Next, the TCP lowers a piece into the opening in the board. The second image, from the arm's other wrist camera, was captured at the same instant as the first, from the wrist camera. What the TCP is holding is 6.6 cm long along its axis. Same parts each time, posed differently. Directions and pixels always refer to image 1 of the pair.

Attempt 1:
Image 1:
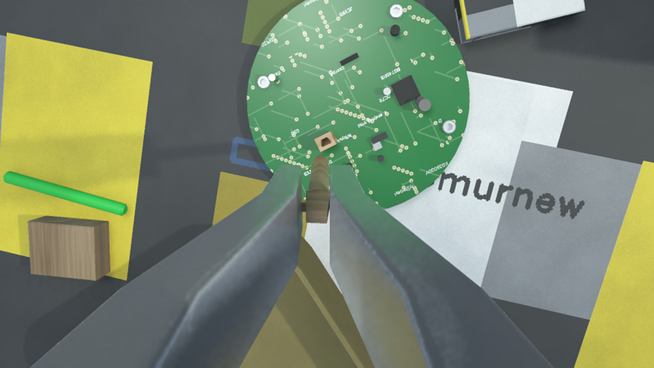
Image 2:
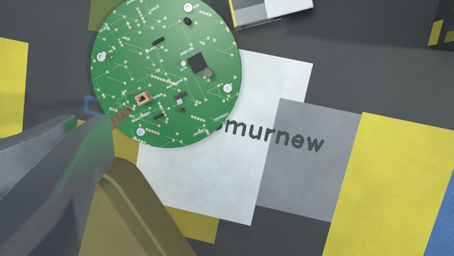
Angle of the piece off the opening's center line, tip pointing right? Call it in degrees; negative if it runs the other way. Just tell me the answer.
-6
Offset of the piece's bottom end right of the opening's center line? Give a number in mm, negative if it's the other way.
0.9
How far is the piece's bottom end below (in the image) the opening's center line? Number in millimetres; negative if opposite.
5.1
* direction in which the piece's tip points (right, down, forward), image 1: [0.00, -0.31, 0.95]

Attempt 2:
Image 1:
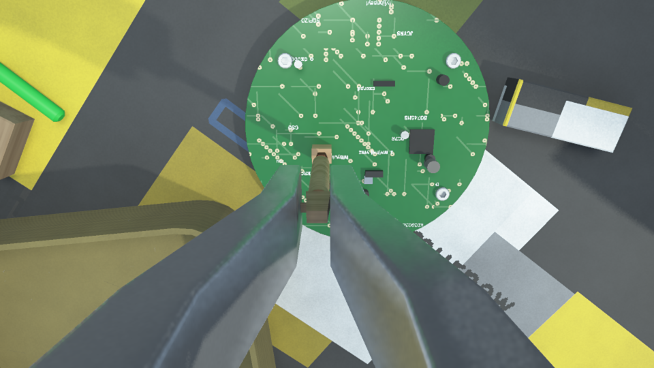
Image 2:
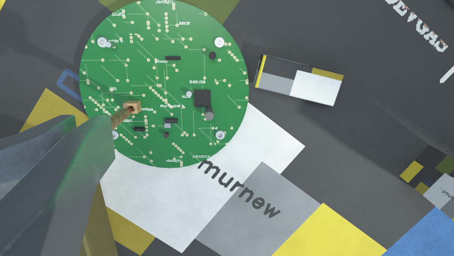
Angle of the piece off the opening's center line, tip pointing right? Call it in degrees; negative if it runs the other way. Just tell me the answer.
0
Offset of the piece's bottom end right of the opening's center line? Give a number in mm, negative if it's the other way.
-0.1
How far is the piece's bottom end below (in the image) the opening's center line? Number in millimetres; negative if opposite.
0.0
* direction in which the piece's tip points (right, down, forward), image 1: [0.00, -0.31, 0.95]

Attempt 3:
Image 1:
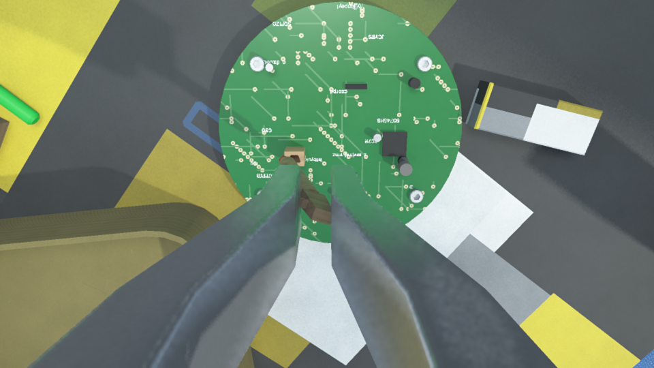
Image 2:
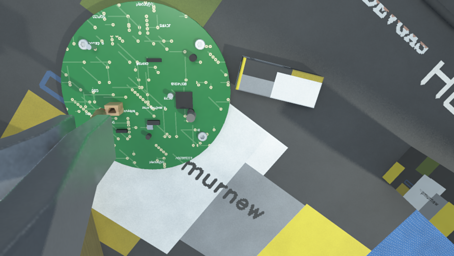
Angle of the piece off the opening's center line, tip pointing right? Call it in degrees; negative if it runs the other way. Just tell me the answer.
-14
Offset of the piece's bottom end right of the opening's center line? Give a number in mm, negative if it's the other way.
-3.5
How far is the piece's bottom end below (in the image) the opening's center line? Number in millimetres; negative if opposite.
-1.2
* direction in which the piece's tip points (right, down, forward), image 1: [-0.25, -0.30, 0.92]

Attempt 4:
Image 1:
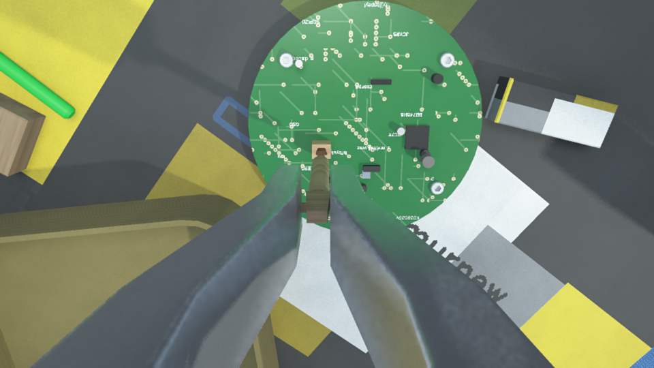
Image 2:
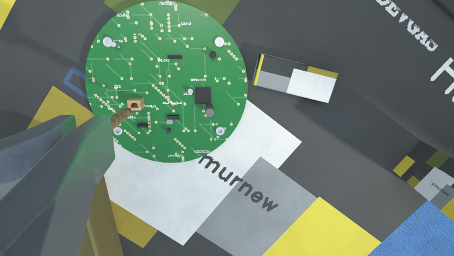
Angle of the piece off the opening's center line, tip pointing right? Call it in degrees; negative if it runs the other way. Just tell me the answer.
0
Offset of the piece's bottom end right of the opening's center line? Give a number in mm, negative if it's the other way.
0.0
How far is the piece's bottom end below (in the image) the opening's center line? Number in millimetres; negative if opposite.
0.0
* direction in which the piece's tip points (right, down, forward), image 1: [0.00, -0.31, 0.95]

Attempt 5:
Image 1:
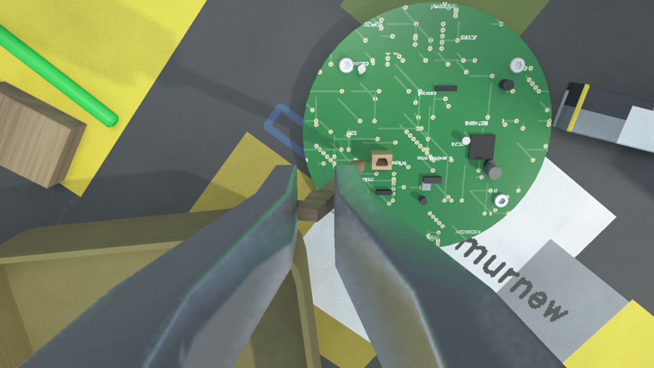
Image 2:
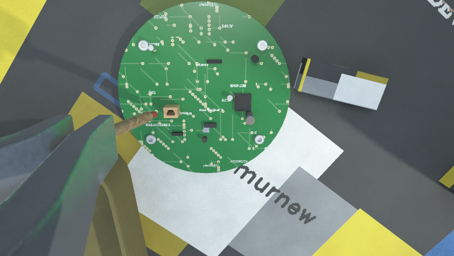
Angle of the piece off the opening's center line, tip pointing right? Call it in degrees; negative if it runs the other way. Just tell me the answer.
16
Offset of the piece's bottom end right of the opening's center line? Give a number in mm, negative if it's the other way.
-9.1
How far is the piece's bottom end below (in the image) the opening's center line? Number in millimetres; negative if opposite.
0.0
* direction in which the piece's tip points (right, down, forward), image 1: [0.28, -0.27, 0.92]
